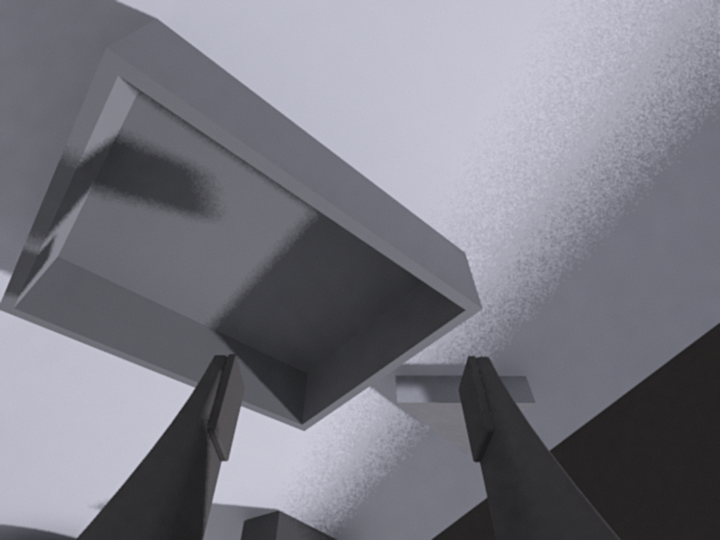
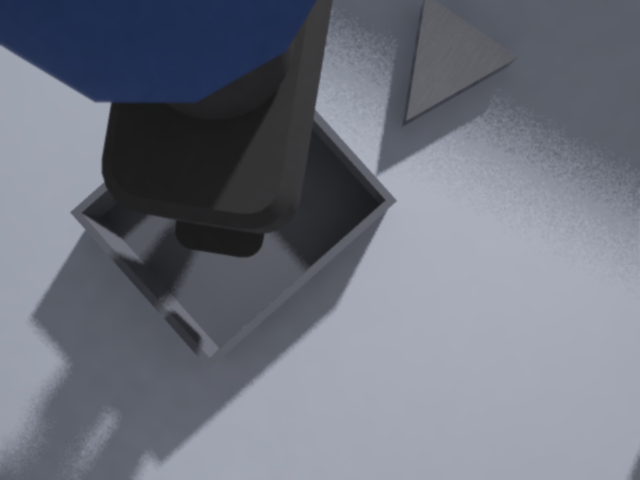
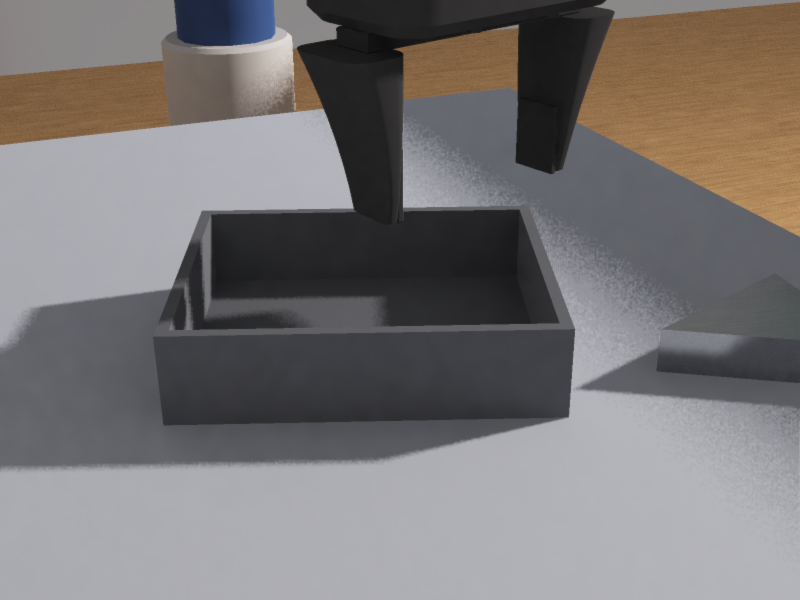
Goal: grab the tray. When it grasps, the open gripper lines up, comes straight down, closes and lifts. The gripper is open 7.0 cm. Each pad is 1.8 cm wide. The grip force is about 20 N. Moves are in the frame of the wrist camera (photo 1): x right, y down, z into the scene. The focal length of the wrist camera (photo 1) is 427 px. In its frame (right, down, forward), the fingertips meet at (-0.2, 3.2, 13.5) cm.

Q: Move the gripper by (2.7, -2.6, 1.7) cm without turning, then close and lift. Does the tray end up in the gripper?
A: Yes

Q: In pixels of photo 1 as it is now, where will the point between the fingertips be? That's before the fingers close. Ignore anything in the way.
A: (428, 287)
